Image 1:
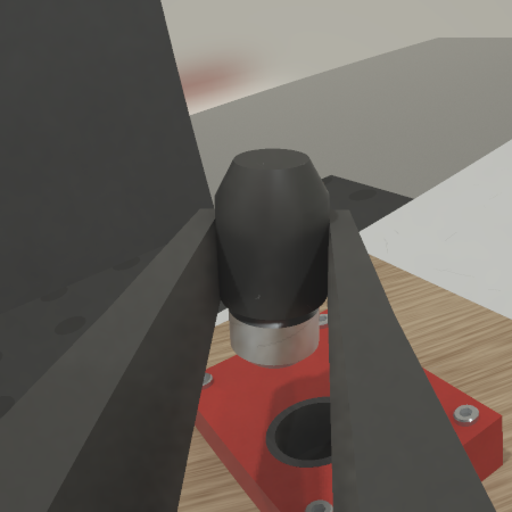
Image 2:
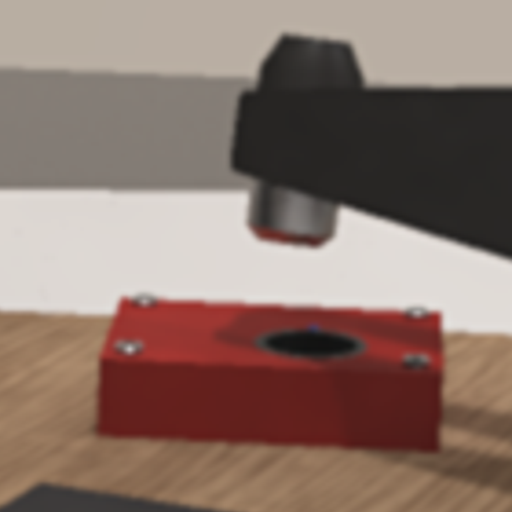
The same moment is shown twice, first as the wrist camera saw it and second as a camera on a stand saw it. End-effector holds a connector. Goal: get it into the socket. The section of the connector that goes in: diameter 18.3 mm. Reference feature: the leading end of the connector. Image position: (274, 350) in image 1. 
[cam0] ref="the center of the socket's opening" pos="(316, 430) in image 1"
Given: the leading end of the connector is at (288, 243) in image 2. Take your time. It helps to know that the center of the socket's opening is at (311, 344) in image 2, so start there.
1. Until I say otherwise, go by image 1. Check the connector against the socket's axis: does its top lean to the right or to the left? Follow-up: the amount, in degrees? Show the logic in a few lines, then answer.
Tip at (274, 350)
30 mm back along its center line: (272, 217)
If it were straight, that would be at (239, 221)
The difference has a component of 33.0 px to the right
At about 5.35 px/mm, that's 33.0 / 5.35 = 6.2 mm
Its top leans asin(6.2 / 30) = 12° that way, so its tip points to the left
So: right, 12°
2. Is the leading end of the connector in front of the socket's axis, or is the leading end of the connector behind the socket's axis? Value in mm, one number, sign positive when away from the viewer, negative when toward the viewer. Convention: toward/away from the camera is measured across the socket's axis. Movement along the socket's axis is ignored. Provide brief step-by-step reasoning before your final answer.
Image 1: tip at (274, 350), socket at (316, 430)
Image 2: tip at (288, 243), socket at (311, 344)
Let g be the gap along the axis, d the offset away from image 1's camera, and s the offset to the right in image 1
s ≈ -4.0 mm
In image 1 it looks 18.2 mm out along the axis: 0.74 g + 0.67 d + 0.01 s = 18.2
In image 2 it looks -5.3 mm across the axis (right is positive): -0.92 d + 0.39 s = -5.3
Solving: g = 21.0 mm, d = 4.1 mm
So: 4.1
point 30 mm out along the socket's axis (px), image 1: (287, 320)
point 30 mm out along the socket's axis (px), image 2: (317, 198)
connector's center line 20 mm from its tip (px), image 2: (302, 144)
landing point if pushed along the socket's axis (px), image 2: (284, 345)
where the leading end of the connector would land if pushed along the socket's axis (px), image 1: (295, 423)
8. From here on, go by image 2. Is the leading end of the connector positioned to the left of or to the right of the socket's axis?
left
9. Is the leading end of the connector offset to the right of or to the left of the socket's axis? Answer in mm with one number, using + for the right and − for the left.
-5.3
